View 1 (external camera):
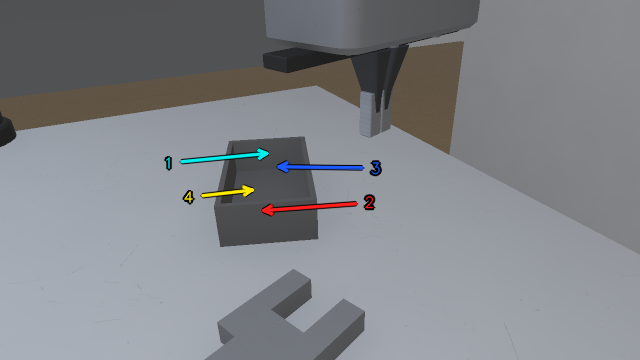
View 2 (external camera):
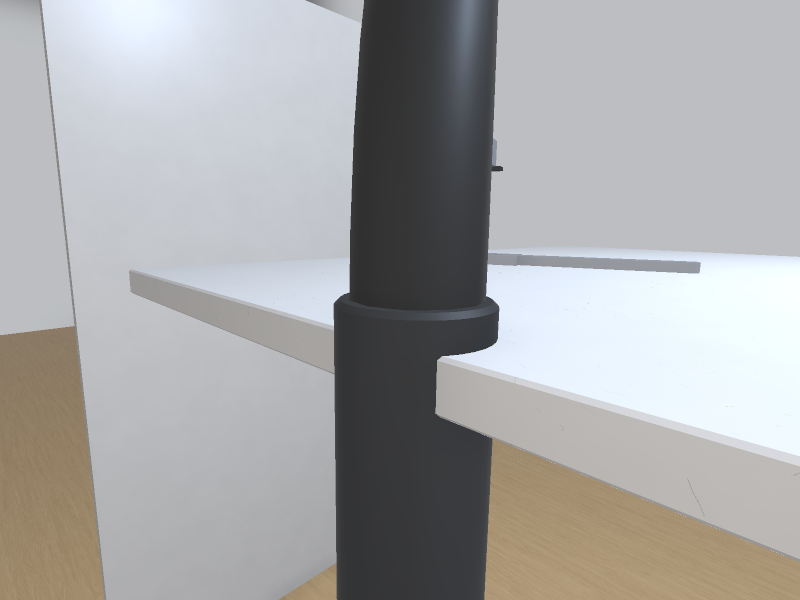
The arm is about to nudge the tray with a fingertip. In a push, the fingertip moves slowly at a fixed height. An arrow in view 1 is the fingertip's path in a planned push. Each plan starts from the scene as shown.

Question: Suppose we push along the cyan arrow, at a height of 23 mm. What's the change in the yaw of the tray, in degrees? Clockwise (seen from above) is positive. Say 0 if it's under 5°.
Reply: 27

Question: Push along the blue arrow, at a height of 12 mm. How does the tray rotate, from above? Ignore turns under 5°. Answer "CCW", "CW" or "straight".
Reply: CCW
